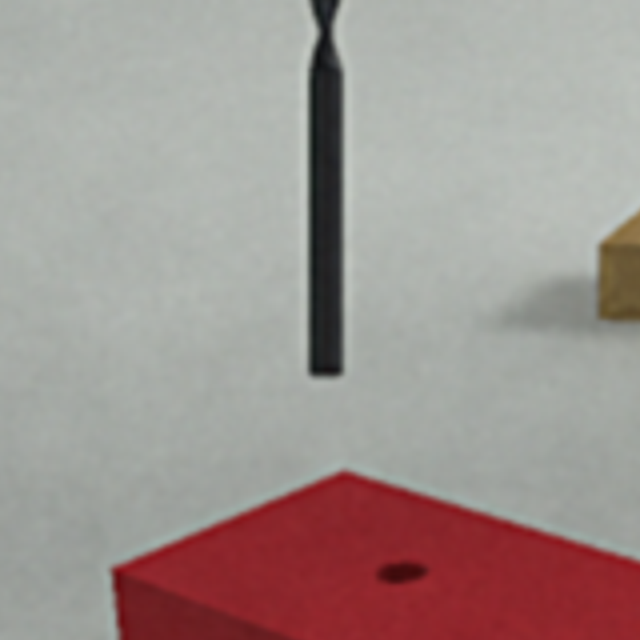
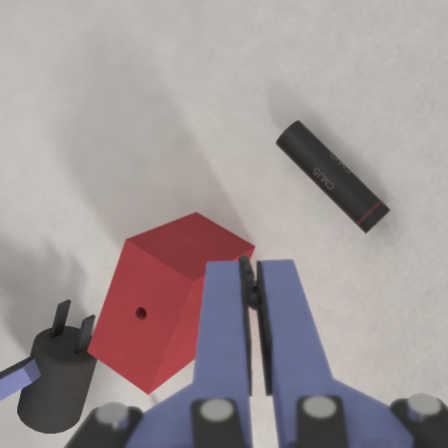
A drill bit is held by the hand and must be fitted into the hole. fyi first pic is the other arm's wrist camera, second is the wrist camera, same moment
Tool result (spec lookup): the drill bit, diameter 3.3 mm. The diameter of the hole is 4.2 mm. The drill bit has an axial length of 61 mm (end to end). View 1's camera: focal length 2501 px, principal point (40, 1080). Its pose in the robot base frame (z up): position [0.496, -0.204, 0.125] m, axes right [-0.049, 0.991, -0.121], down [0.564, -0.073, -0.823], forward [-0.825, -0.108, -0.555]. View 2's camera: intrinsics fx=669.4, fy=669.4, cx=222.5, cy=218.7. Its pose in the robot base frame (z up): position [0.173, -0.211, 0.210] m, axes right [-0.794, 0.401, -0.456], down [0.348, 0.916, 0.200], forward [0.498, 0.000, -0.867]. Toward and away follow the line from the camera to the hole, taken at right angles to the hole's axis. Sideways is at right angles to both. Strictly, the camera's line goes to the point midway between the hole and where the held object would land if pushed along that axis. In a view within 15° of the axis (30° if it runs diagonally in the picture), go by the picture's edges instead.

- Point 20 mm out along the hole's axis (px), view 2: (101, 335)
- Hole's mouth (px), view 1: (400, 571)
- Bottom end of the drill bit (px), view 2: (243, 260)
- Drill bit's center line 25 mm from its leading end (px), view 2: (247, 274)
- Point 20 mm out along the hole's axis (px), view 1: (389, 320)

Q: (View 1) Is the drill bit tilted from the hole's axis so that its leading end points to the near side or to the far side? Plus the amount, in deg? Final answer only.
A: 28 deg to the near side

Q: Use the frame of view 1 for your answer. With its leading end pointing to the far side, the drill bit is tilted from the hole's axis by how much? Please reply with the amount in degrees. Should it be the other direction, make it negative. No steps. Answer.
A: -28

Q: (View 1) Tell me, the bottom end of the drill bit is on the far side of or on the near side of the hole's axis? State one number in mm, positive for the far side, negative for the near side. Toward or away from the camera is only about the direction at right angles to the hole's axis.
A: 43
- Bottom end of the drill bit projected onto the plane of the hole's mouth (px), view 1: (327, 393)
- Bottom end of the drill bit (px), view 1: (326, 375)
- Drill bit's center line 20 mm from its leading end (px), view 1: (326, 153)
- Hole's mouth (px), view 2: (140, 313)
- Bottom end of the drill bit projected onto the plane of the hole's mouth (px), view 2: (246, 259)

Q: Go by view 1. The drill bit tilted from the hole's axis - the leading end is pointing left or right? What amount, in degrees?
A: 3 deg left

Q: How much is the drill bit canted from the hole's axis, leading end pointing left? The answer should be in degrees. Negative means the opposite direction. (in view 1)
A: 3
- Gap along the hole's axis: 2 mm

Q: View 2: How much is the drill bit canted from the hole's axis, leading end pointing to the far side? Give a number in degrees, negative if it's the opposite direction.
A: 28

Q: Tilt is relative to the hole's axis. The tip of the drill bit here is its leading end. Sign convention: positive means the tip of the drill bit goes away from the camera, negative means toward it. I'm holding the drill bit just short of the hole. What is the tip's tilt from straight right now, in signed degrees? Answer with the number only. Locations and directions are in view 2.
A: 28
